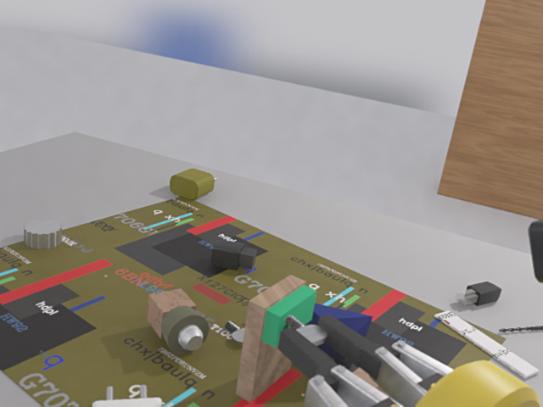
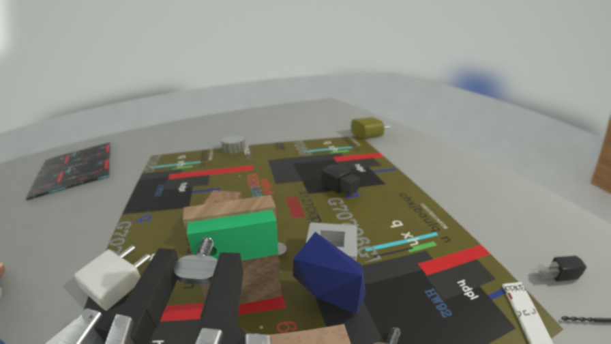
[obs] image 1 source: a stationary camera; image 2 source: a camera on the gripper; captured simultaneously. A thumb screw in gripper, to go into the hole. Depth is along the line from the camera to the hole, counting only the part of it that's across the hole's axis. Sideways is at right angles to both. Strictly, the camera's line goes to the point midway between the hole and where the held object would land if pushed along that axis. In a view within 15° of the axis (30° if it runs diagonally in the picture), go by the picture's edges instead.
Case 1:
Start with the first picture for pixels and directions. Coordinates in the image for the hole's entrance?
(285, 328)

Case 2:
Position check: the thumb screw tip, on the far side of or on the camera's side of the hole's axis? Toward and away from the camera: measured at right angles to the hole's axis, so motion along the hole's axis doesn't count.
camera's side

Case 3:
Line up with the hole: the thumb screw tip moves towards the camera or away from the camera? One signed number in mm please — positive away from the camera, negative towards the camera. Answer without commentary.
3.8

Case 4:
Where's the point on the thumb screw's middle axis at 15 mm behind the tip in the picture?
(305, 332)

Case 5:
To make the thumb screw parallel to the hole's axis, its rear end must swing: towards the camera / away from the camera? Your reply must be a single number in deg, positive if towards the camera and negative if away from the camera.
-14

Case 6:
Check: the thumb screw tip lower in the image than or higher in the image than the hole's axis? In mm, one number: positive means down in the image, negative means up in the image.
-5.5

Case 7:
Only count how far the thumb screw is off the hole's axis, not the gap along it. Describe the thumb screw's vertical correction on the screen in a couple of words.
Move it down

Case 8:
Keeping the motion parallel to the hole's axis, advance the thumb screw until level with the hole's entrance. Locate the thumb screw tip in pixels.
(287, 318)

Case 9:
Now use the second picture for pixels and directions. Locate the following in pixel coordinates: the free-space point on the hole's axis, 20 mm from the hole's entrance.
(213, 280)

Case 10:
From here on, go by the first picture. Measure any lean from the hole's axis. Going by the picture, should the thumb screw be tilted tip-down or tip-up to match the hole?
tip-down

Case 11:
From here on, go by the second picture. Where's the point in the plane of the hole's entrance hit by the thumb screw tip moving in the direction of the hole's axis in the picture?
(207, 240)

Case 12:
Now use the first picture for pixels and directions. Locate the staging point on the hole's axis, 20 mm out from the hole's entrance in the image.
(314, 342)

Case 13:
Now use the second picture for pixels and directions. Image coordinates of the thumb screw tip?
(208, 241)

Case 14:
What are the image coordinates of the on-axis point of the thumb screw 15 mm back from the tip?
(199, 263)

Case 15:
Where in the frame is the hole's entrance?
(210, 251)

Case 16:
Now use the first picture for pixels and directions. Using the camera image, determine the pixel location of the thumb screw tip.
(288, 319)
